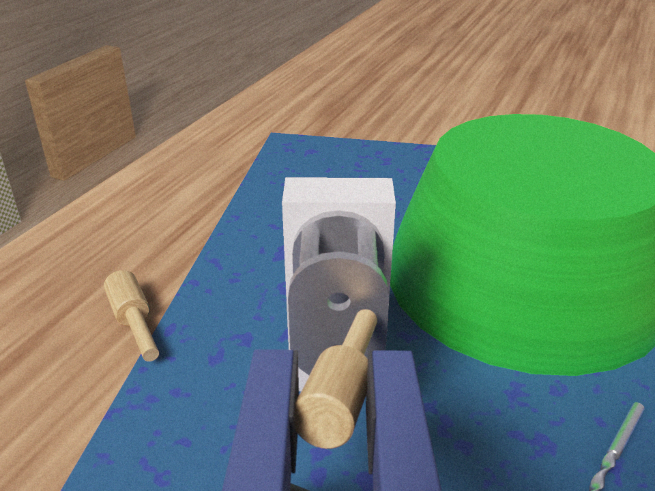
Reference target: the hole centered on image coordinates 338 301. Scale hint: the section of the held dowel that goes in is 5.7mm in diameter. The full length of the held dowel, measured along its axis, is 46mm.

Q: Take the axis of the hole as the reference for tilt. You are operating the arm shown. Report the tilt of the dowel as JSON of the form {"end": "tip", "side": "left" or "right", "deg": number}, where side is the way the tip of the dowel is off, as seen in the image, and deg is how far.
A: {"end": "tip", "side": "right", "deg": 13}
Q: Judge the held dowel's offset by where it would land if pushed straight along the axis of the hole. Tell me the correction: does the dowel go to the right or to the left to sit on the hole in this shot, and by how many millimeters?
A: To the left, 7.2 millimeters
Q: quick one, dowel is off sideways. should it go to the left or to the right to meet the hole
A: to the left
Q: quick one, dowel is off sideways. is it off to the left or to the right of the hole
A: to the right
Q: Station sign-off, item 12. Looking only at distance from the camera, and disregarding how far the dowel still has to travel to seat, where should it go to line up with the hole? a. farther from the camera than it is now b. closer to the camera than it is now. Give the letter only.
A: b
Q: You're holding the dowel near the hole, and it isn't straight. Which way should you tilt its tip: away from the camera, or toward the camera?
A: toward
